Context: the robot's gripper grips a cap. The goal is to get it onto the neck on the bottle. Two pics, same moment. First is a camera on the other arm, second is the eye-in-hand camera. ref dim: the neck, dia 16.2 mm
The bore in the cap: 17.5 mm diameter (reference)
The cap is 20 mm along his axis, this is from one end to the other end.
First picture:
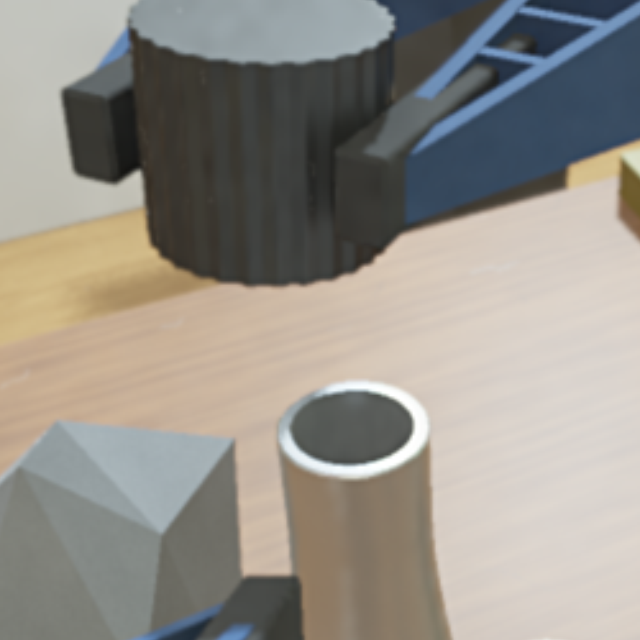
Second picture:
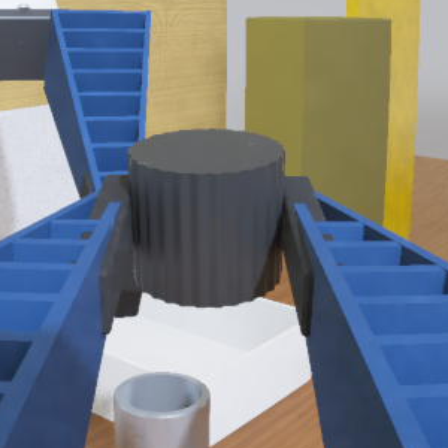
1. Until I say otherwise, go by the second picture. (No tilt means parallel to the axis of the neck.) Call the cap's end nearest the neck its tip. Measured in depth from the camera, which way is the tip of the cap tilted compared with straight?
Away from the camera

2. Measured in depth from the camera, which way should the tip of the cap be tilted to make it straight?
Toward the camera

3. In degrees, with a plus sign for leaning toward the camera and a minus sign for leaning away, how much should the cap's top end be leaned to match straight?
-6°

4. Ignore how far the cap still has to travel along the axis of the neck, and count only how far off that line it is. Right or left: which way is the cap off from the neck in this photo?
It's off to the right.
